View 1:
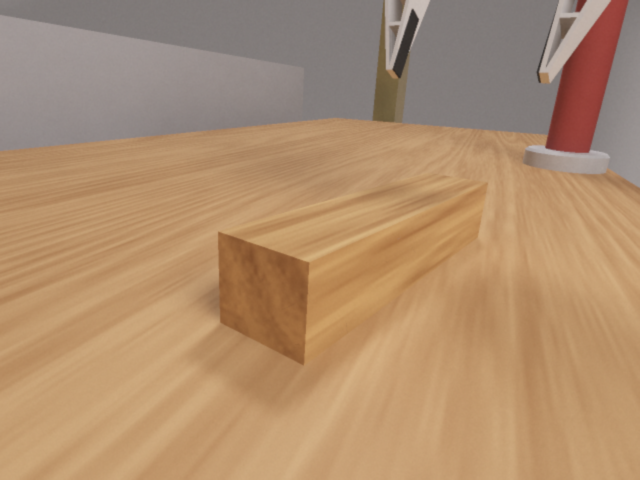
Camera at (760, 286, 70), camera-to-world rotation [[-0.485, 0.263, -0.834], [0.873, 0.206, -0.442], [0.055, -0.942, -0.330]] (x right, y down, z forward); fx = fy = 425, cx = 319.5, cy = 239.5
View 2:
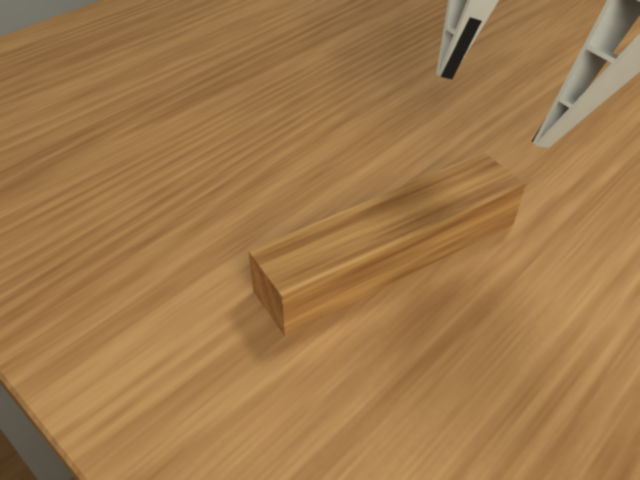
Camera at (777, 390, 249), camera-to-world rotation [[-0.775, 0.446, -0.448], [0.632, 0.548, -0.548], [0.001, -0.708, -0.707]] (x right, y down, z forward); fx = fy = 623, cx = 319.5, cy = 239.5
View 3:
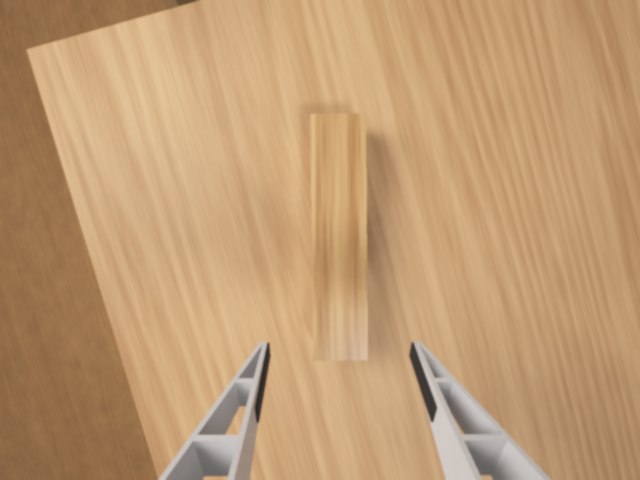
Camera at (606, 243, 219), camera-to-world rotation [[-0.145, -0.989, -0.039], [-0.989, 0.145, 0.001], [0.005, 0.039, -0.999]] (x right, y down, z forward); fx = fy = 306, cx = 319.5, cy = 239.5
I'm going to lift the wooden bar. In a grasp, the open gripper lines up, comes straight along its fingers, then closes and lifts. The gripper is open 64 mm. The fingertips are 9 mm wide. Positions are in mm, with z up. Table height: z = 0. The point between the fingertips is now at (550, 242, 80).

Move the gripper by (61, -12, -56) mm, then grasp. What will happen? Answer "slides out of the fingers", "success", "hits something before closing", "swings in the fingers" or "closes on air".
success

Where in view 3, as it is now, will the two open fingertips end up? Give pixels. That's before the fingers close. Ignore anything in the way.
(288, 216) and (390, 216)

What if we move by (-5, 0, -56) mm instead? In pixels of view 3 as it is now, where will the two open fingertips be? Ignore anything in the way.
(285, 322) and (385, 322)

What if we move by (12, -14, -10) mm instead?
(298, 312) and (429, 312)

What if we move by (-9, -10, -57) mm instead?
(300, 325) and (400, 324)

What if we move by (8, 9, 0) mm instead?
(247, 334) and (387, 334)

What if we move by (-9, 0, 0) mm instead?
(273, 367) and (412, 367)

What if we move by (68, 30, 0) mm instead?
(181, 211) and (323, 211)
